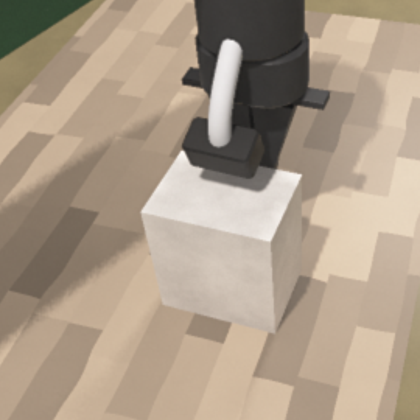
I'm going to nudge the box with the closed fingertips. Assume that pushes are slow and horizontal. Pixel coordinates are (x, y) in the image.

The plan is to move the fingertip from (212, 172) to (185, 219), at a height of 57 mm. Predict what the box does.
It slides, and turns counterclockwise by about 25° (seen from above).
